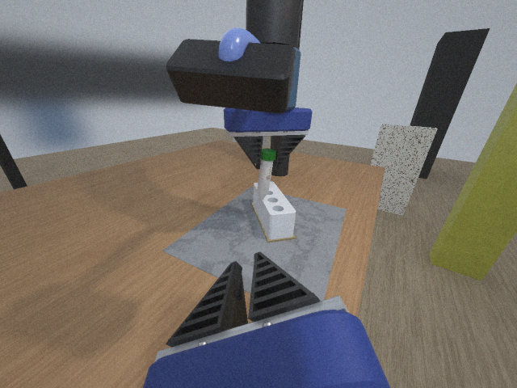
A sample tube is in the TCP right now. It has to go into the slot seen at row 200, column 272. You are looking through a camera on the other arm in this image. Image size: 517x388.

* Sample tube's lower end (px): (261, 199)
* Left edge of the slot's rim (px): (267, 199)
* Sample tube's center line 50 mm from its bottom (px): (265, 168)
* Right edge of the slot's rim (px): (278, 200)
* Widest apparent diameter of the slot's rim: 11 px
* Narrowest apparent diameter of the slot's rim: 5 px
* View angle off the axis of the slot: 62°
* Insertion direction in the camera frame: [-0.02, 0.90, 0.44]
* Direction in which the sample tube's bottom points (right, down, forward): [-0.11, 0.86, 0.50]
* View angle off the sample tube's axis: 59°
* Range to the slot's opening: 33.3 cm
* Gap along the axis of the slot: 1.65 cm
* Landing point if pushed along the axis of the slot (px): (261, 209)

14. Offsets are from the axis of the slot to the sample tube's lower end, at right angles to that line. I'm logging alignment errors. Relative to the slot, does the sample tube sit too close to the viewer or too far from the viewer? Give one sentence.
It sits too close to the viewer.

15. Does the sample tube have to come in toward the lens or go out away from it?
out

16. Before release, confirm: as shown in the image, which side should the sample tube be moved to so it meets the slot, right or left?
Right

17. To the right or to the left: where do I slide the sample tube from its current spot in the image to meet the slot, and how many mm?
To the right, 17.5 mm

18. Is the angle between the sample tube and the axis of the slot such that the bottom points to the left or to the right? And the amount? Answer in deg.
Left, 5°

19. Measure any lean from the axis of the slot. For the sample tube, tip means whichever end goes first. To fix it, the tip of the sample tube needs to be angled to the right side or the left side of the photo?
It needs to be angled to the right side.
